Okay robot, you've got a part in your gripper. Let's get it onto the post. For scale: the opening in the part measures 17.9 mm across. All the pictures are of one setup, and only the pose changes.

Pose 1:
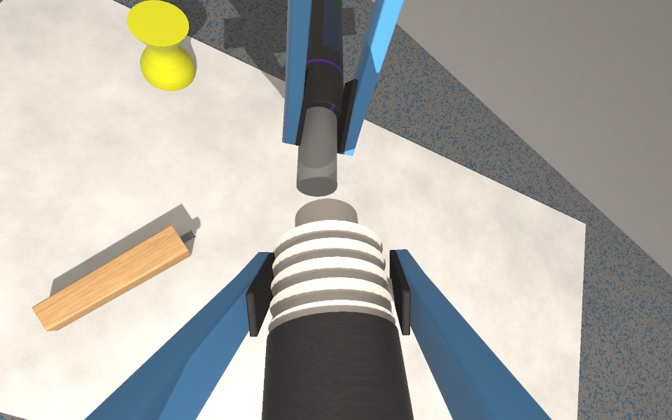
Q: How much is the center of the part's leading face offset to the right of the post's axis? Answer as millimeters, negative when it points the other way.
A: 4.0
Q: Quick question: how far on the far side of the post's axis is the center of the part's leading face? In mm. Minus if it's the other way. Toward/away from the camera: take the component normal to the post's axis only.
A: -0.3
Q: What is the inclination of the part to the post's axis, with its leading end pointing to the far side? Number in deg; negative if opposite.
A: 13
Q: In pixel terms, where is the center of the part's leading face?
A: (326,218)
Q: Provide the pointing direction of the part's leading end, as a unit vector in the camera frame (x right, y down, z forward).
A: [-0.06, -0.77, 0.64]

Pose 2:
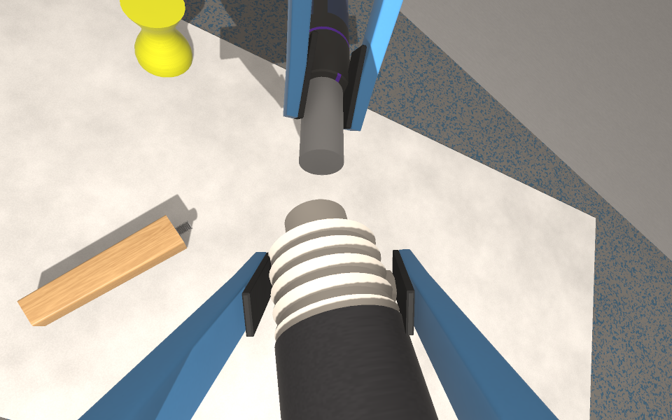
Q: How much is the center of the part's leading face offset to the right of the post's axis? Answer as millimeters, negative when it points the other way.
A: -1.7
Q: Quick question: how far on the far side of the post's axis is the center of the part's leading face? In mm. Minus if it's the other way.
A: 15.9
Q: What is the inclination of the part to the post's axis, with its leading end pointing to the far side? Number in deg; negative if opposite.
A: 15
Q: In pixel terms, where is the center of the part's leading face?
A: (315,220)
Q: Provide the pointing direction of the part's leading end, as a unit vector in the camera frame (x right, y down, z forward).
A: [-0.20, -0.74, 0.64]

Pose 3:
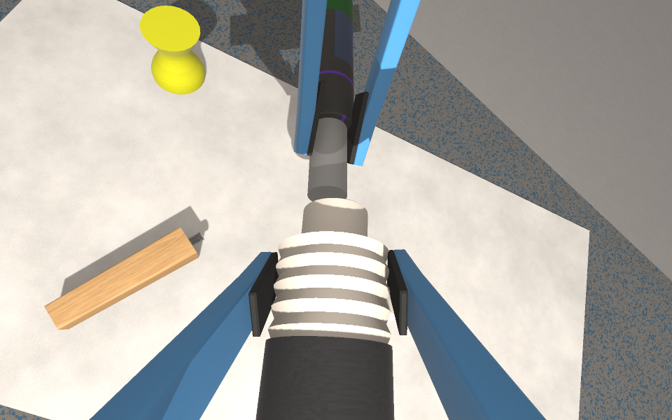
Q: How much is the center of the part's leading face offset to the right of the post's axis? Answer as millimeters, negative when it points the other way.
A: 3.4
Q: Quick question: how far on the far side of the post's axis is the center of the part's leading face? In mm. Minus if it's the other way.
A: -10.2
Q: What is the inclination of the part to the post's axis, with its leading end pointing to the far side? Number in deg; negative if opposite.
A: 0
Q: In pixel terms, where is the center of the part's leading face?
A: (335,212)
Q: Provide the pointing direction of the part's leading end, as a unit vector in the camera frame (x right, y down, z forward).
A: [0.04, -0.89, 0.45]

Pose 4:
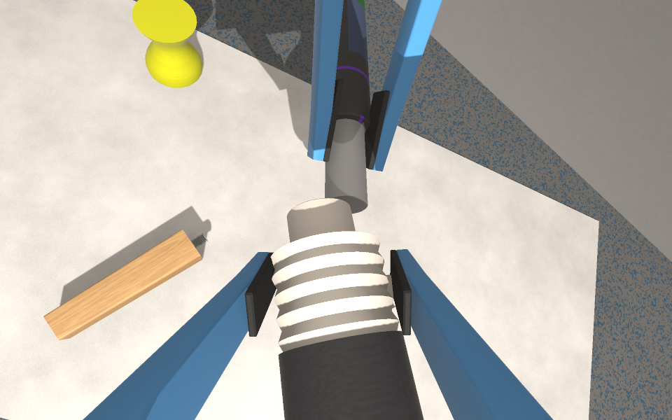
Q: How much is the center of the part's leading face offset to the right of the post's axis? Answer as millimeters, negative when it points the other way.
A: -10.4
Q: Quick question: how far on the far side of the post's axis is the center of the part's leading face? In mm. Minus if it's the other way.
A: -2.4
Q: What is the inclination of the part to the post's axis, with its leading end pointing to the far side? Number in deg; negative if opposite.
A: 1
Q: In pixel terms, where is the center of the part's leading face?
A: (318,213)
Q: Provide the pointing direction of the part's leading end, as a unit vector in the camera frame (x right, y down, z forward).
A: [-0.17, -0.89, 0.42]

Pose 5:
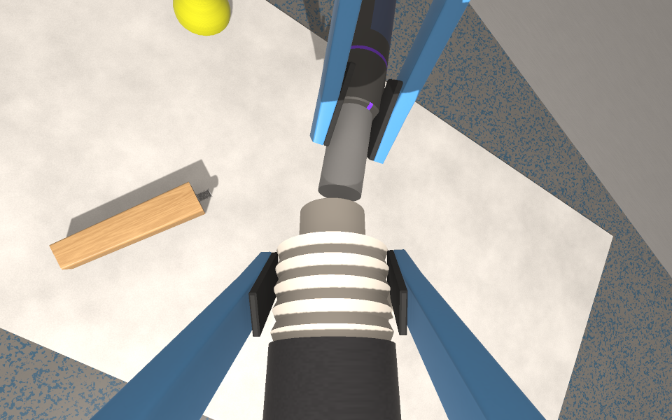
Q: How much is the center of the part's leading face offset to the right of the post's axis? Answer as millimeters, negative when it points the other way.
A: -1.4
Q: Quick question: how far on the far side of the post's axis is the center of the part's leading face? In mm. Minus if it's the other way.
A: 1.1
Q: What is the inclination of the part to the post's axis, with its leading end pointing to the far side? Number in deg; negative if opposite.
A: 8
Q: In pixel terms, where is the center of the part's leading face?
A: (332,212)
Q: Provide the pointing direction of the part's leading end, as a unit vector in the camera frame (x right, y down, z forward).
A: [0.00, -0.89, 0.46]

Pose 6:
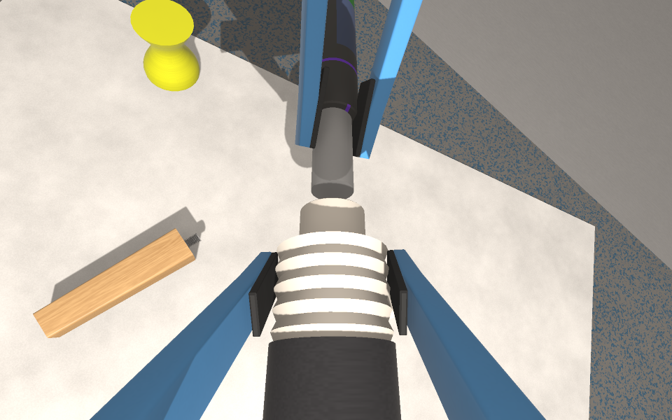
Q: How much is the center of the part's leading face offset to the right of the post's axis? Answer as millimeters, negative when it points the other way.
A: 0.0
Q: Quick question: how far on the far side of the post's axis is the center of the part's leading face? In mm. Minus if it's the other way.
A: 0.0
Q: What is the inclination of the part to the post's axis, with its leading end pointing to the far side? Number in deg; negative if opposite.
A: 0
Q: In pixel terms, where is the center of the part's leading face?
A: (332,212)
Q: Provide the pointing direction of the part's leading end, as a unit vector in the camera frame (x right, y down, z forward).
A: [0.00, -0.89, 0.46]

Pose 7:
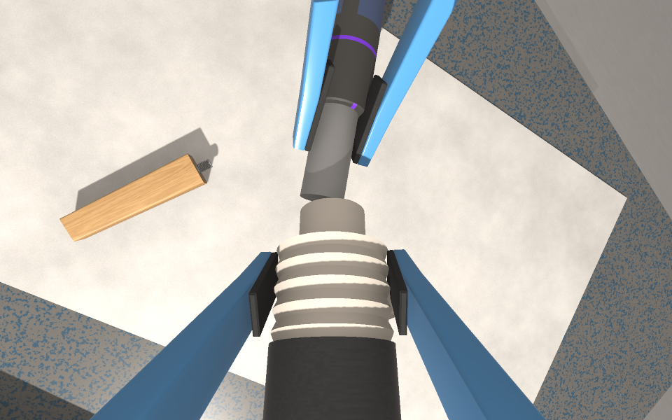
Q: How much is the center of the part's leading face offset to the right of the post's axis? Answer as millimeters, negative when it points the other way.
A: 4.8
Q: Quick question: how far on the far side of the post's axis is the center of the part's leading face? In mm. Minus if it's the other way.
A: 0.1
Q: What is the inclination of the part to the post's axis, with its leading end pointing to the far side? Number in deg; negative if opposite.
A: 19
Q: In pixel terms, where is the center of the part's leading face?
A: (332,212)
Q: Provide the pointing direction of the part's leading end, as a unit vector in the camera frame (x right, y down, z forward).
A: [0.00, -0.89, 0.46]

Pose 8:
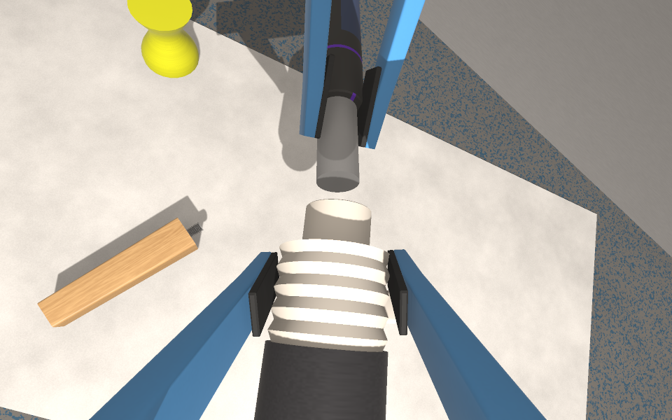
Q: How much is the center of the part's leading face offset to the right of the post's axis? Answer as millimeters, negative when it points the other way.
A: 0.2
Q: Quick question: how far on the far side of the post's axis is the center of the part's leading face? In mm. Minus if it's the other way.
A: -0.3
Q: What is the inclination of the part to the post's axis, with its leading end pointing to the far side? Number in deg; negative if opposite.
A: -6
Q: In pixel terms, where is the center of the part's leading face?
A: (338,210)
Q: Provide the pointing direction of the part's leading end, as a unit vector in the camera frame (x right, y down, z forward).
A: [0.09, -0.94, 0.32]
